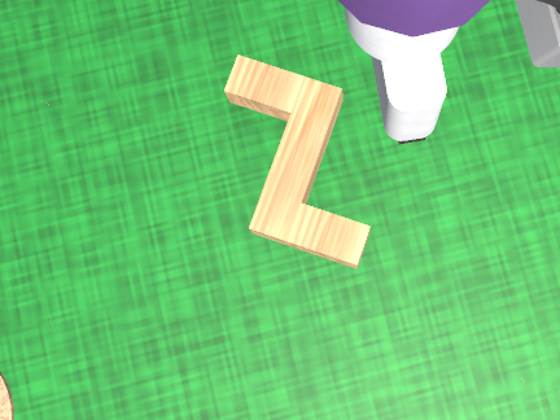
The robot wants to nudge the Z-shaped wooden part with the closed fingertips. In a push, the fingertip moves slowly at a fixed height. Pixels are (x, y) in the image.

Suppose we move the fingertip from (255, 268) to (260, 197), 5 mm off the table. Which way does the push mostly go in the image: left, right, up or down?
up

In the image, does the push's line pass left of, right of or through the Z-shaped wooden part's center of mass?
Left of it

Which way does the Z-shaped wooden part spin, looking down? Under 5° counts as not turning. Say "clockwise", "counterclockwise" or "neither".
clockwise
